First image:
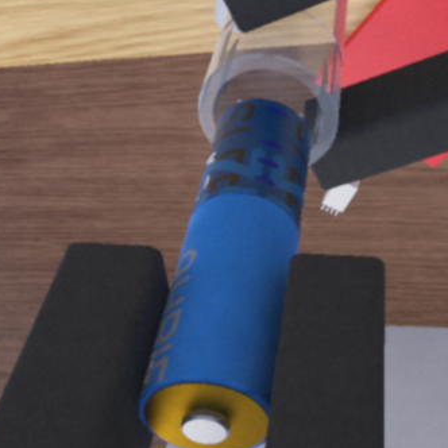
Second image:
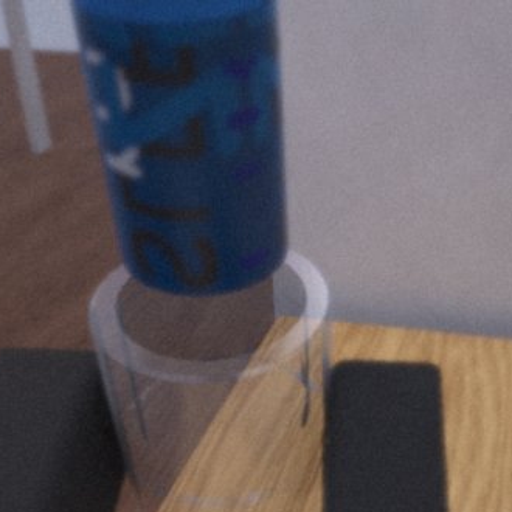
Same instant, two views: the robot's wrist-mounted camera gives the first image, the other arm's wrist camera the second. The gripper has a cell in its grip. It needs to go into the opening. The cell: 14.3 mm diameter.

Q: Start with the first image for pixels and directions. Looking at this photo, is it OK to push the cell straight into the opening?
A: Yes. It's lined up and straight, so push it straight in.
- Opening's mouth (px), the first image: (268, 119)
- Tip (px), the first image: (264, 138)
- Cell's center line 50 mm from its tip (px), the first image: (206, 420)
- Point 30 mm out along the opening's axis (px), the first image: (241, 251)
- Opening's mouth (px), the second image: (212, 298)
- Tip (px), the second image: (206, 250)
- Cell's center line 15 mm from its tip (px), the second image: (186, 82)
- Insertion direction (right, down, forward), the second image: [-0.03, 0.74, 0.68]
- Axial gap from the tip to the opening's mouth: 0.0052 m
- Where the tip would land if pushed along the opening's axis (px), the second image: (212, 298)
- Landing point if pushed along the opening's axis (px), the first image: (268, 119)
